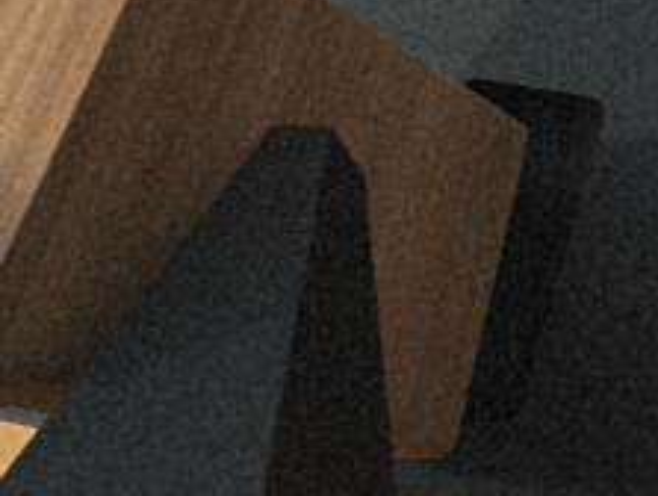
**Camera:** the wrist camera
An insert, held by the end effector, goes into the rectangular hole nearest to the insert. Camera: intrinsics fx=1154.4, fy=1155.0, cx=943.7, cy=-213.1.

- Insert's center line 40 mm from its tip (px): [19, 123]
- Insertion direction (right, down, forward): [0.09, 0.45, 0.89]
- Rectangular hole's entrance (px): [485, 239]

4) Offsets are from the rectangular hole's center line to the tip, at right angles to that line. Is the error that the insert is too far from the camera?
Yes

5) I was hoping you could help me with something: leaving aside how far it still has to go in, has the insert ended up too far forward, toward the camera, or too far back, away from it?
back
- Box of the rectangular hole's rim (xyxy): [348, 75, 610, 428]
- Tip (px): [420, 279]
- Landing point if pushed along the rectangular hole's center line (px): [442, 282]
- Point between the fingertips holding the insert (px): [172, 142]
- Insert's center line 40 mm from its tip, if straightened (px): [69, 225]

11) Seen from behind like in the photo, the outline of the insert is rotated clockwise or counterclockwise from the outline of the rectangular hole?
counterclockwise

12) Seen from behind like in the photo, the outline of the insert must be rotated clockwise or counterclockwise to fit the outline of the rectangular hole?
clockwise

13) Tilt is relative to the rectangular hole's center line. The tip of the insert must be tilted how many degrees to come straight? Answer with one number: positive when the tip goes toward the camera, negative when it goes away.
-10°

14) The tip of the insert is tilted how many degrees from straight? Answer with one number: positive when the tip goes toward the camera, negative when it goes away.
+10°
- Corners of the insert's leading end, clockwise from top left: [393, 130], [532, 122], [452, 458], [293, 456]

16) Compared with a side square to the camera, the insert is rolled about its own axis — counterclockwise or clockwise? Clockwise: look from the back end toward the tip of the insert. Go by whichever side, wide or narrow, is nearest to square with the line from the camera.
Counterclockwise

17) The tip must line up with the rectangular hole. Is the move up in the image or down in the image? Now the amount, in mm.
Up, 4.1 mm

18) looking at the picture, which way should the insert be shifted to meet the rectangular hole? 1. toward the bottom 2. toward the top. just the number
2
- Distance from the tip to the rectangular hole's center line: 4.9 mm
